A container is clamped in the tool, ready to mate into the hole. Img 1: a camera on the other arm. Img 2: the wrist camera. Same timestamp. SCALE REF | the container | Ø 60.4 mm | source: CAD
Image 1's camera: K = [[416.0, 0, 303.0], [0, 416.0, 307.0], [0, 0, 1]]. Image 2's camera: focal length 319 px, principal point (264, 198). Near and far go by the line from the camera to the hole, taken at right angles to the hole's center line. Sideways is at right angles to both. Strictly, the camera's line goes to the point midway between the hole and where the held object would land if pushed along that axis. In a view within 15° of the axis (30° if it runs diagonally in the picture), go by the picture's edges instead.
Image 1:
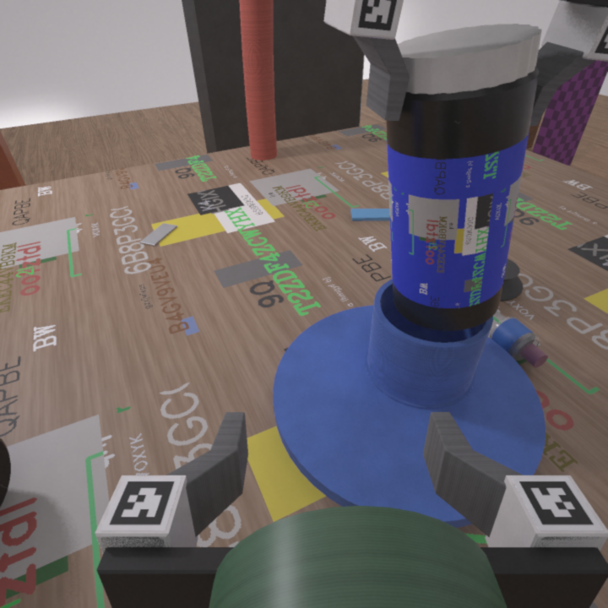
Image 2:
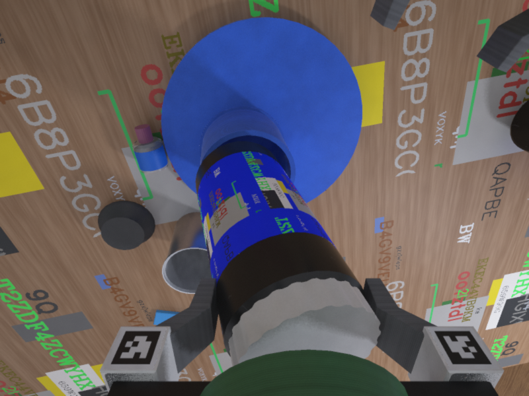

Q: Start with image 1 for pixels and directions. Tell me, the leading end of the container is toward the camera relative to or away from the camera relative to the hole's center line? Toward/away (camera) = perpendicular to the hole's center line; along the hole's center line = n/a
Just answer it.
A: Away

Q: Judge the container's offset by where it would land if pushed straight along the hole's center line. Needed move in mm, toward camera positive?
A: 4 mm

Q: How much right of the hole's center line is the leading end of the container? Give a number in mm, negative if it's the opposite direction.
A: +6

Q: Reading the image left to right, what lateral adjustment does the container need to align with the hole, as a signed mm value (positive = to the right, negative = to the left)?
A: -6 mm

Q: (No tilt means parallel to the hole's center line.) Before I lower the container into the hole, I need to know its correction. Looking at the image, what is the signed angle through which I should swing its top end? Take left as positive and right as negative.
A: -8°
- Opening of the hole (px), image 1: (432, 306)
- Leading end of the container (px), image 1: (444, 298)
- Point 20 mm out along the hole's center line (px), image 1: (438, 279)
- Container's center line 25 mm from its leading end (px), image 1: (446, 264)
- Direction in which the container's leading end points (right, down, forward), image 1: [0.16, 0.76, 0.63]
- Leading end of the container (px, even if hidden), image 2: (238, 179)
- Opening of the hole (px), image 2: (248, 176)
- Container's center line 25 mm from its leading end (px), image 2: (246, 199)
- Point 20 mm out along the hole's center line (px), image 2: (251, 190)
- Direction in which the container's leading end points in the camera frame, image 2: [-0.26, -0.54, 0.80]
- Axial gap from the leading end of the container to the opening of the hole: 4 mm
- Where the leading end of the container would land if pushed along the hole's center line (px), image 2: (238, 177)
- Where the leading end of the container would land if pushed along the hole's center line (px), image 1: (442, 304)

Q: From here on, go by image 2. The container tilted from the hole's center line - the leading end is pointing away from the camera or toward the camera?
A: Toward

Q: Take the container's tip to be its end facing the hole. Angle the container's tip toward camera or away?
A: away
